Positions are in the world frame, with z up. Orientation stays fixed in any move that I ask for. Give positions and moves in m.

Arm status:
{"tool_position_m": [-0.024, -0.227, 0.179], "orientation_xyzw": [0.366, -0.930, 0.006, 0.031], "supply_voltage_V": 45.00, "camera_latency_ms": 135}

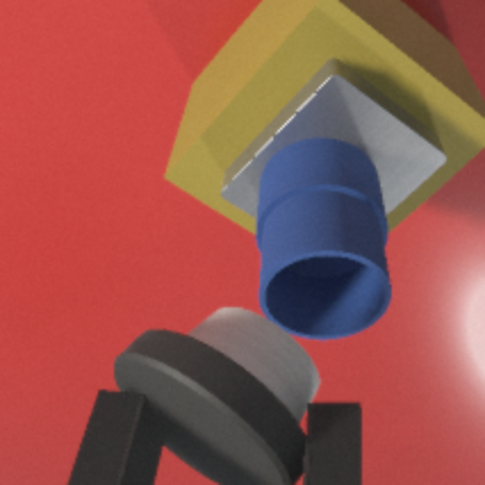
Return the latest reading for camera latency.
135 ms
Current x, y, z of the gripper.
[-0.024, -0.227, 0.179]
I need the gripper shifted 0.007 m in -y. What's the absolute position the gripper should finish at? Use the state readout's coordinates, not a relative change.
[-0.024, -0.234, 0.179]
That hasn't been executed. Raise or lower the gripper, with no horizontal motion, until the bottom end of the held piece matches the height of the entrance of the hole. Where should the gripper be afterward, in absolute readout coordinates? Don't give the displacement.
[-0.024, -0.227, 0.150]
